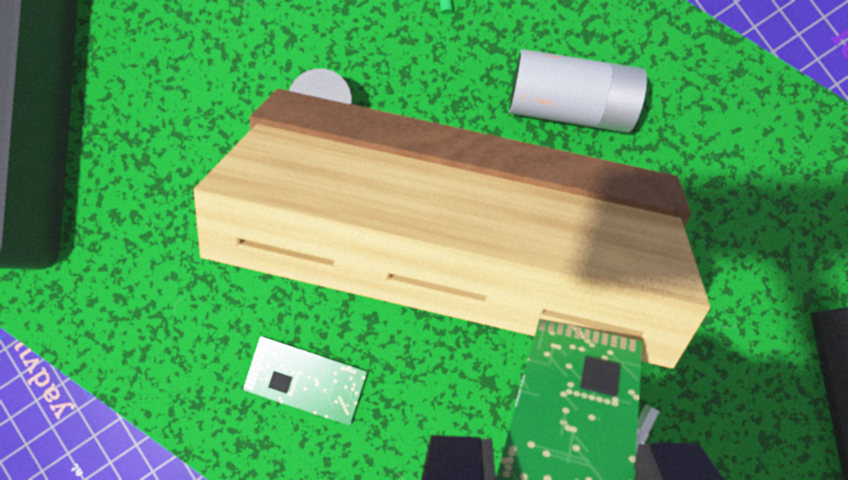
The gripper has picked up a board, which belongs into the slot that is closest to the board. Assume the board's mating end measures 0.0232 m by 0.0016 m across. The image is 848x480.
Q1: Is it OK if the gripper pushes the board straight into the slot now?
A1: No. Swing the board's rear end 8.8° right and 2.6° to the far side, pivoting on its leading end. Roll it 8.7° clockwise, as seen from its rear end. Move the board 0.9 mm right. Then guide it straight in.
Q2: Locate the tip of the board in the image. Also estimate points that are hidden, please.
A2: (589, 331)
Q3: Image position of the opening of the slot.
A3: (592, 325)
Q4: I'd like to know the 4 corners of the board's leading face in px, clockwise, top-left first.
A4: (539, 317), (642, 340), (640, 346), (538, 322)
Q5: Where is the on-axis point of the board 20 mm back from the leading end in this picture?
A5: (578, 396)
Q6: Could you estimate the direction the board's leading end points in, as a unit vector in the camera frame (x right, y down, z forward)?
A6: [0.33, -0.54, 0.78]
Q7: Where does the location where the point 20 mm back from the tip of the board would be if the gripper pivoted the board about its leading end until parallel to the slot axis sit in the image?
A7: (594, 400)
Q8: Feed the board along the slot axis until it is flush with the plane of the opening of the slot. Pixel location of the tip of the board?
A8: (588, 325)
